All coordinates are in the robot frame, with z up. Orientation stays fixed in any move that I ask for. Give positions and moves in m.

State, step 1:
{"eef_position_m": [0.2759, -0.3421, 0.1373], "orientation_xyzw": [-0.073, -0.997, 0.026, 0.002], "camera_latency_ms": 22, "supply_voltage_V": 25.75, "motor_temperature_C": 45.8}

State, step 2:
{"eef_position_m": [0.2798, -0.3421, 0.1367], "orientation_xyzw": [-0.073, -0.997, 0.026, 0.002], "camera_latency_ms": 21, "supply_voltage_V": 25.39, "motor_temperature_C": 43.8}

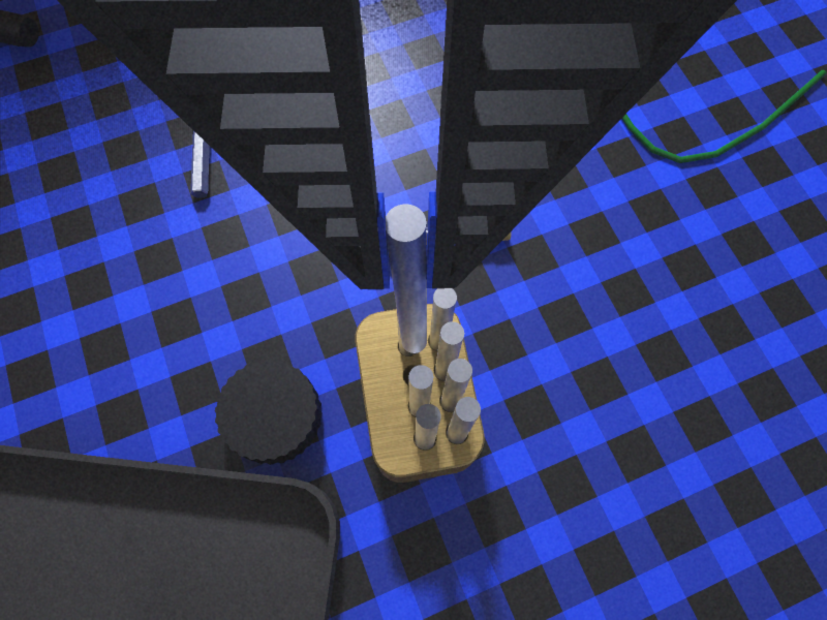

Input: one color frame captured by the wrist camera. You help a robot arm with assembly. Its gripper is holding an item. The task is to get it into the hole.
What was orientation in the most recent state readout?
[-0.073, -0.997, 0.026, 0.002]
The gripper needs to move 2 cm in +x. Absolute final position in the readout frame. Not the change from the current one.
[0.2998, -0.3421, 0.1367]
